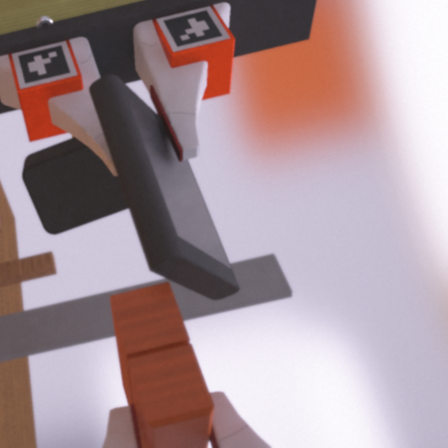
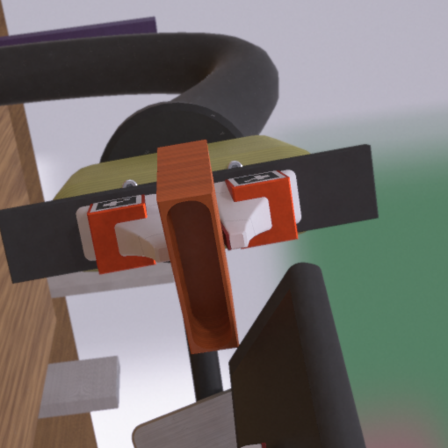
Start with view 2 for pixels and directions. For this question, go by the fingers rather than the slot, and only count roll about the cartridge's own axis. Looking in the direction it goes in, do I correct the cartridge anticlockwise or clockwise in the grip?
anticlockwise
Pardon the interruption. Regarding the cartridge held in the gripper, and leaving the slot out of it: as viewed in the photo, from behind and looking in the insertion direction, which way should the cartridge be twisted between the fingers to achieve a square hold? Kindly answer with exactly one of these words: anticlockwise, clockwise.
anticlockwise
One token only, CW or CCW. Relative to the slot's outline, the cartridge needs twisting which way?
CCW
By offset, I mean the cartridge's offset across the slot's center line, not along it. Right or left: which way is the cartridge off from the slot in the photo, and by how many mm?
Right, 14.6 mm
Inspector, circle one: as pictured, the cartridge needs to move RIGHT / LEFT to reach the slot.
Left
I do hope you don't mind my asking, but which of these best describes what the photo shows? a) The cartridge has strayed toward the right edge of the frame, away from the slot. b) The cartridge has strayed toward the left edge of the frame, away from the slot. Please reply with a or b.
a
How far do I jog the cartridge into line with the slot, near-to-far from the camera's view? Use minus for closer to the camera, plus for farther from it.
-10.5 mm
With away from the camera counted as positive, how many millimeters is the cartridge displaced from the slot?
10.5 mm
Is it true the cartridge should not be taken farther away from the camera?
Yes
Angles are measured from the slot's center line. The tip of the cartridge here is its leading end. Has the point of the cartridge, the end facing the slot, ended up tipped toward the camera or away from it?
Toward the camera
